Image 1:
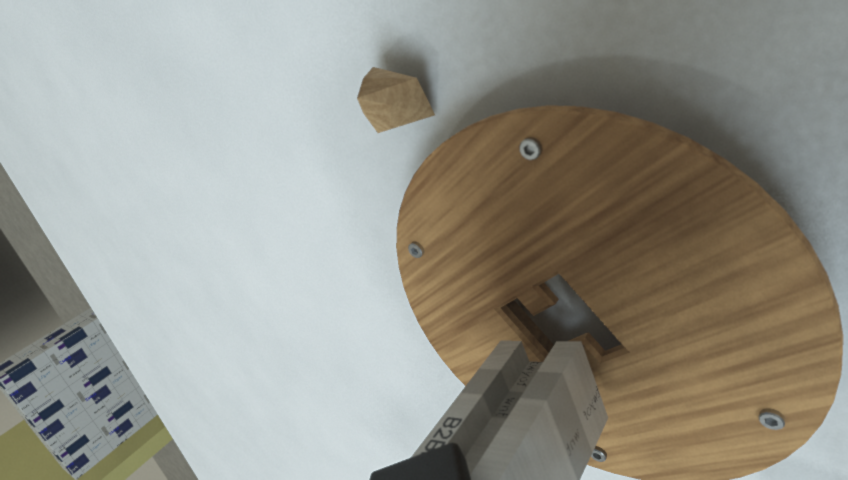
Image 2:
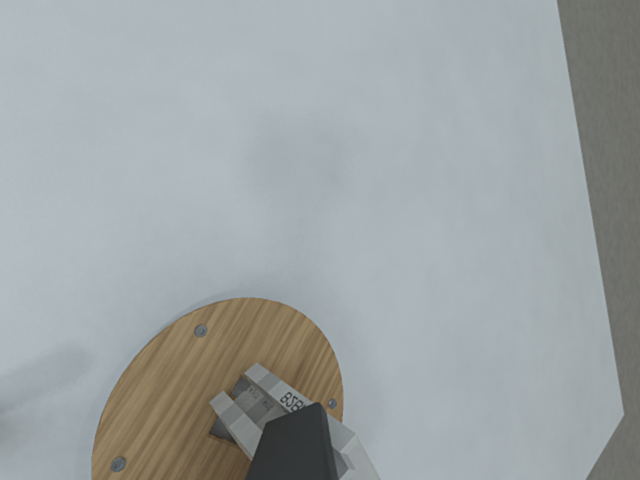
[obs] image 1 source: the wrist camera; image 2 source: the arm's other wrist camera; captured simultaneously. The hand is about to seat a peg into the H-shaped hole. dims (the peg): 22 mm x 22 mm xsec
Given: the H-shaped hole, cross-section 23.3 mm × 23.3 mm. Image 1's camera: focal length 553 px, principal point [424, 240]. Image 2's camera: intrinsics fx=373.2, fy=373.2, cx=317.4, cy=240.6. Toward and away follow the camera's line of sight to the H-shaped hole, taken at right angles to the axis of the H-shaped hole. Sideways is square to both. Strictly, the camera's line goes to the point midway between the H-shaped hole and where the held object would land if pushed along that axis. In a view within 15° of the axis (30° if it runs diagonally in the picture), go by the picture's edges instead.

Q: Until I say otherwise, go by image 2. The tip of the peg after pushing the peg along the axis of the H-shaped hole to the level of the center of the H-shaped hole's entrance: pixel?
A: [239, 396]
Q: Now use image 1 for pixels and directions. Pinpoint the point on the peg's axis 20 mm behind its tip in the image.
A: [520, 431]
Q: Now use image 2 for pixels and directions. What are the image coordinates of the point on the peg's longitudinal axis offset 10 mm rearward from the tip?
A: [256, 412]
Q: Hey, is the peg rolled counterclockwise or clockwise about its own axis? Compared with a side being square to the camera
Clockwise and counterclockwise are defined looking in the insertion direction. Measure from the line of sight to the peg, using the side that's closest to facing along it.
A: clockwise
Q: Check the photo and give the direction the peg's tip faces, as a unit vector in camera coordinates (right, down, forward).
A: [-0.55, -0.03, 0.83]
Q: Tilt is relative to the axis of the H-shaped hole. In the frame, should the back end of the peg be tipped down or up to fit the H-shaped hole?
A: up
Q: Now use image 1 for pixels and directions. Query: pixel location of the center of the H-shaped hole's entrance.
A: [557, 328]
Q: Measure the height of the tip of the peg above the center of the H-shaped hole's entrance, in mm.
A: 6 mm
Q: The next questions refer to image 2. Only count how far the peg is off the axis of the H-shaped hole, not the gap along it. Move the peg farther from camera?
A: Yes
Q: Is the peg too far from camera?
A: No
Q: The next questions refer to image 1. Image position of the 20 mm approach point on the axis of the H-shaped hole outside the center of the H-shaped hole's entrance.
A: [521, 382]
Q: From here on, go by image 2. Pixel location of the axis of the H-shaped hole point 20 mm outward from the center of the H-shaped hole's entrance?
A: [271, 434]
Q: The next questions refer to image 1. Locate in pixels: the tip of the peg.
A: [554, 375]
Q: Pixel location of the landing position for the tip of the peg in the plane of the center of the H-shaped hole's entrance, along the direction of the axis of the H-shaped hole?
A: [564, 358]
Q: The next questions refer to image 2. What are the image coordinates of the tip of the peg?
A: [246, 401]
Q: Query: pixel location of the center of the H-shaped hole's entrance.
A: [248, 415]
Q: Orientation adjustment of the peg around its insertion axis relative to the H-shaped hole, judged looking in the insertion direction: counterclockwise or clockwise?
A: counterclockwise
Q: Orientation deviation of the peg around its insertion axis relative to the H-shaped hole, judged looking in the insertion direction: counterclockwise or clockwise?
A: clockwise
